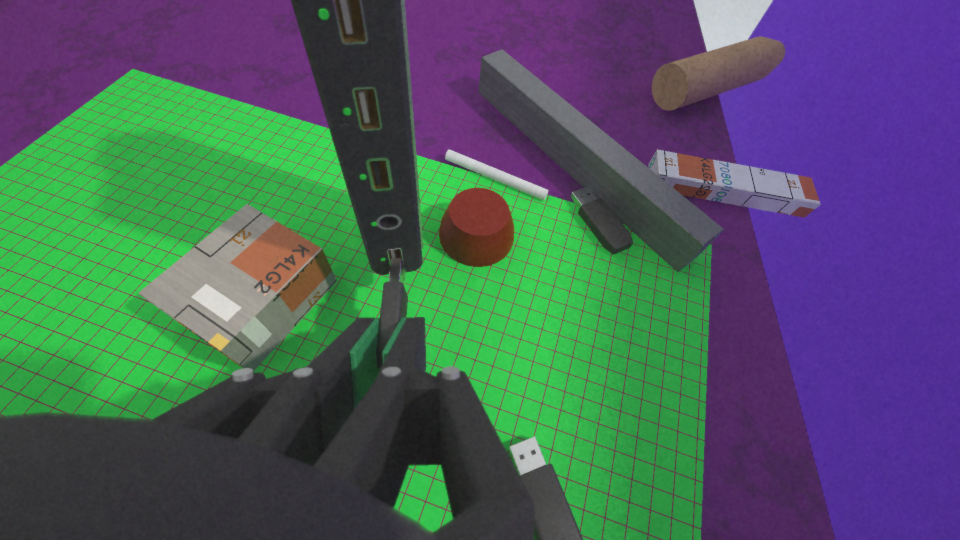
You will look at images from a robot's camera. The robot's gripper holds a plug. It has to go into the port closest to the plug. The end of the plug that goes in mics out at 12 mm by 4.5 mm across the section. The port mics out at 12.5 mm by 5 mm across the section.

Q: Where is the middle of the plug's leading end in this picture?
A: [398, 264]
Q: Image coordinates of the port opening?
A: [395, 257]
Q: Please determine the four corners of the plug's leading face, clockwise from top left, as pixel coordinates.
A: [390, 257], [401, 257], [406, 271], [395, 271]
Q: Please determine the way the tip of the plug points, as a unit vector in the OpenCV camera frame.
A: [-0.01, -0.88, 0.47]
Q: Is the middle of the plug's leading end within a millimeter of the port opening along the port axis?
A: Yes
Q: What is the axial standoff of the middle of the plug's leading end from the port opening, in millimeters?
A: 0.7 mm
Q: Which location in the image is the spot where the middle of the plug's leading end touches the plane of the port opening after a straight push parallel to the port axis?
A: [398, 263]
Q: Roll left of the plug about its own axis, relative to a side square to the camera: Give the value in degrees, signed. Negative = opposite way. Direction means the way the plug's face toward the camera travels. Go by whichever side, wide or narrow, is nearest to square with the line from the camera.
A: 12
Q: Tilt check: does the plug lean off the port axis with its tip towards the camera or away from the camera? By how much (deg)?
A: Towards, 3°
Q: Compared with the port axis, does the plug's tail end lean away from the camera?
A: Yes
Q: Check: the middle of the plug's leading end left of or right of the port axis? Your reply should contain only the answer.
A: Right
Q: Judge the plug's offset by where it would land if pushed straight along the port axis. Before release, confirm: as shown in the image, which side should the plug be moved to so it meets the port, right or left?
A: Left
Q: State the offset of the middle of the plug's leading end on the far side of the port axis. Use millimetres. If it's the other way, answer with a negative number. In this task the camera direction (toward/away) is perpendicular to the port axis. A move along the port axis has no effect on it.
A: 4.6
